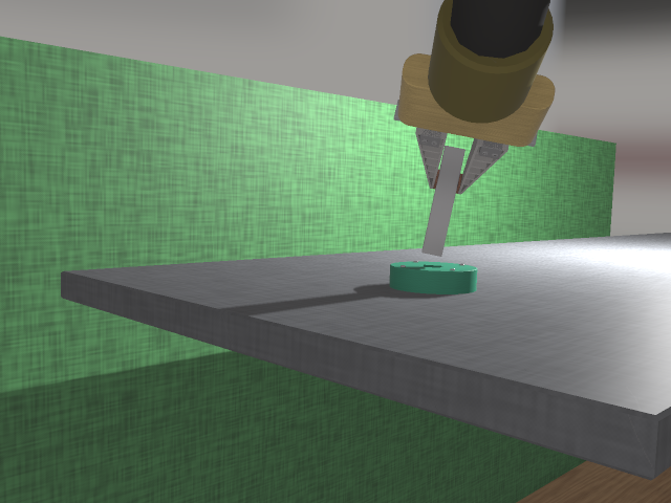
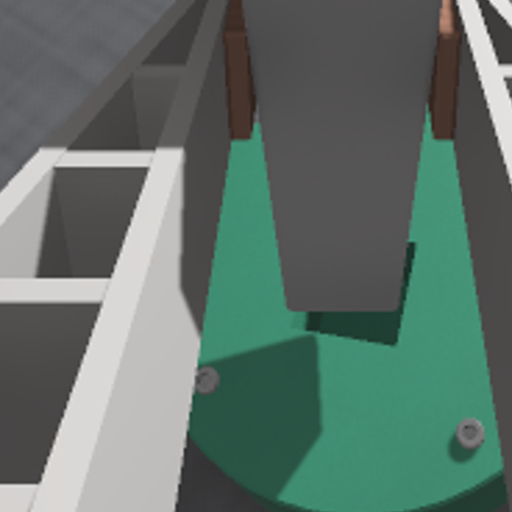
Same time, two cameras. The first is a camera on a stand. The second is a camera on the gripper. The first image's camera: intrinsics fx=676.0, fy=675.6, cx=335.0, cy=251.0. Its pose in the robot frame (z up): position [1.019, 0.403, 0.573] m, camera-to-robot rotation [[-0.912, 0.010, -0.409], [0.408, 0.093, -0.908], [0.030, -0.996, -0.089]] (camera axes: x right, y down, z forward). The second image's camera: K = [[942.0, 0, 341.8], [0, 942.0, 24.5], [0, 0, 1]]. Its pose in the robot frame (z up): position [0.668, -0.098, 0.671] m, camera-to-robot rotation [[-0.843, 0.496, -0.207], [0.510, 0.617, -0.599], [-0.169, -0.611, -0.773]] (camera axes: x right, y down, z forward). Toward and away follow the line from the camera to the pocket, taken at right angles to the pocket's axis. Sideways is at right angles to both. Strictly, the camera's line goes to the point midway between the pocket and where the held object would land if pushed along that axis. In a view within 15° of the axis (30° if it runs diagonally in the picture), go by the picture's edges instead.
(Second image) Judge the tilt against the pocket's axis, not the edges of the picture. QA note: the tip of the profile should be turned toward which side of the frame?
Right
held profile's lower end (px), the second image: (342, 256)
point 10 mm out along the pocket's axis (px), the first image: (431, 256)
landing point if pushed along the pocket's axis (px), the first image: (431, 266)
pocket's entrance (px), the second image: (354, 284)
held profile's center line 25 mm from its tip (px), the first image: (437, 229)
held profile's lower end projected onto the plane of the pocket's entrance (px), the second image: (353, 285)
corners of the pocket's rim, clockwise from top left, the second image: (316, 228), (417, 243), (396, 346), (289, 327)
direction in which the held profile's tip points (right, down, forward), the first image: [-0.19, 0.97, 0.16]
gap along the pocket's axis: 13.0 mm
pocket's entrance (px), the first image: (431, 266)
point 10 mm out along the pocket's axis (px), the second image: (345, 263)
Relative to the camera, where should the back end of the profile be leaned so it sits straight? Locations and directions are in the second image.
Away from the camera
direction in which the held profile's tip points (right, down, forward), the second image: [0.00, 0.58, 0.81]
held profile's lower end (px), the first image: (431, 253)
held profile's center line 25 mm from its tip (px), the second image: (342, 197)
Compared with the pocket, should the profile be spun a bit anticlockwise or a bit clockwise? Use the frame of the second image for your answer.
clockwise
